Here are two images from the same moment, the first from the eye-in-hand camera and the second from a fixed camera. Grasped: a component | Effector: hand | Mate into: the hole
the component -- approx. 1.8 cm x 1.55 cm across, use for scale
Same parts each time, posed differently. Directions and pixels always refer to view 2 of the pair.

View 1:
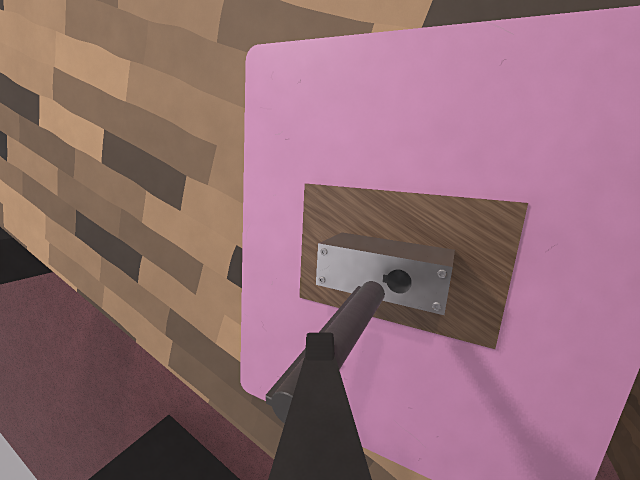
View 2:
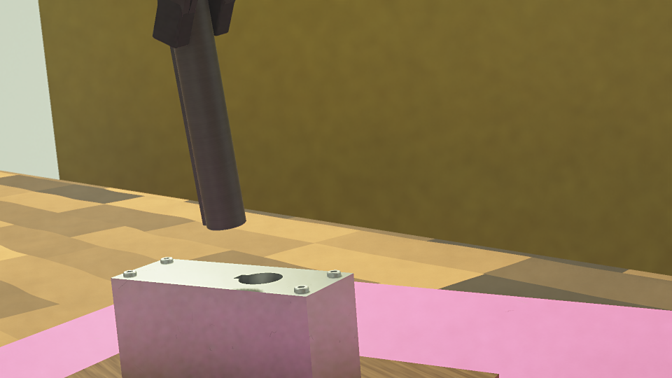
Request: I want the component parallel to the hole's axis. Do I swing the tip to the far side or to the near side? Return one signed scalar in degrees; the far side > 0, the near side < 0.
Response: -3
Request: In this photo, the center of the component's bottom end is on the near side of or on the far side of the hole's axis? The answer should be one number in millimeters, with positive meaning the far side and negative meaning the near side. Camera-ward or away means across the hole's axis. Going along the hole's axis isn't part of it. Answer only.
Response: 5.2
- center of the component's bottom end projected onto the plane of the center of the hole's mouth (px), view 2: (231, 278)
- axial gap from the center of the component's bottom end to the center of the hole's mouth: 21.3 mm

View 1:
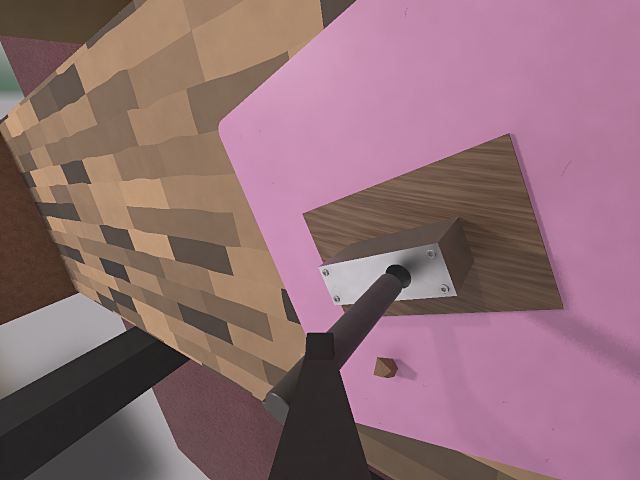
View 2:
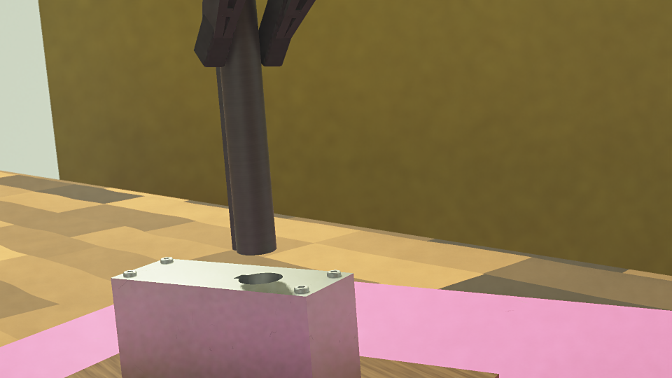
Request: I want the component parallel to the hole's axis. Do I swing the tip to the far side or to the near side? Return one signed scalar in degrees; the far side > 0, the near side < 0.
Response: 0
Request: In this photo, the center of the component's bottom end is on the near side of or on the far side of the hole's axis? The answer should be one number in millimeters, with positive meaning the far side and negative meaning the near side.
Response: 0.4
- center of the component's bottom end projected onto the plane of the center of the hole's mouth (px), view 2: (259, 278)
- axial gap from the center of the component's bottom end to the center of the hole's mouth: 10.9 mm
